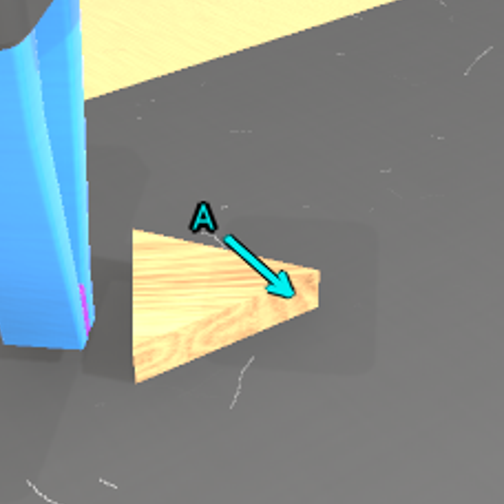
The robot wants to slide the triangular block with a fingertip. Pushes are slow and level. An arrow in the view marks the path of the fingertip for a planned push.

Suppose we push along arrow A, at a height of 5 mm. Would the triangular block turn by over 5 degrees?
Yes
